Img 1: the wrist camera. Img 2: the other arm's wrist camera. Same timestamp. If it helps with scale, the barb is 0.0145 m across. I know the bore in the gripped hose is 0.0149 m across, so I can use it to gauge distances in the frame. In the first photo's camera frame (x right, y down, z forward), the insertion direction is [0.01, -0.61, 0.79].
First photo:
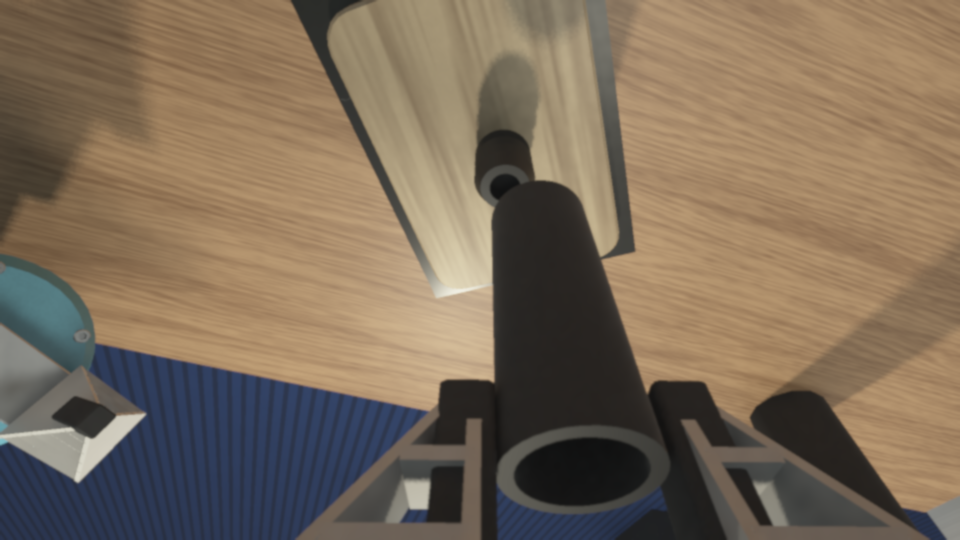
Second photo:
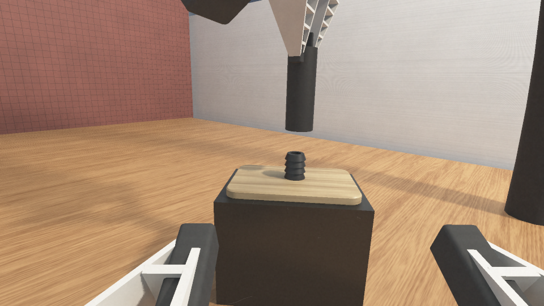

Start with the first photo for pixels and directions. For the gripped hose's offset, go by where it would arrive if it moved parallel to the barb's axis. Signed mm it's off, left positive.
-6.0 mm
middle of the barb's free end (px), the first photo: (505, 188)
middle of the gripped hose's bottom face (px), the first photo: (537, 221)
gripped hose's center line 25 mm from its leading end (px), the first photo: (552, 305)
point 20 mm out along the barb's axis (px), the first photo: (508, 236)
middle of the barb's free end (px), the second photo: (295, 153)
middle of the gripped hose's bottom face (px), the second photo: (298, 129)
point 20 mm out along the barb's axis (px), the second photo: (297, 123)
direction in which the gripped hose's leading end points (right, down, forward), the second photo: [-0.02, 0.97, 0.25]
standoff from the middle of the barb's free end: 15.0 mm
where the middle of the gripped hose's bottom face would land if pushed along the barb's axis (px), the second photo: (297, 151)
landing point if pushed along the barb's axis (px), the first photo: (531, 187)
